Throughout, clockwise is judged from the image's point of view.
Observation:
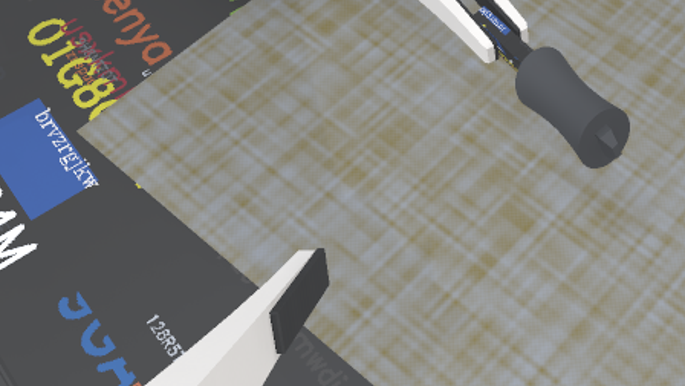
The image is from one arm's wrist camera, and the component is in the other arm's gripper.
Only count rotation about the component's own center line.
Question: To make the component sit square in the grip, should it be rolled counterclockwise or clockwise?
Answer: Clockwise

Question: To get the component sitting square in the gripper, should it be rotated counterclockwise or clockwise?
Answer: Clockwise
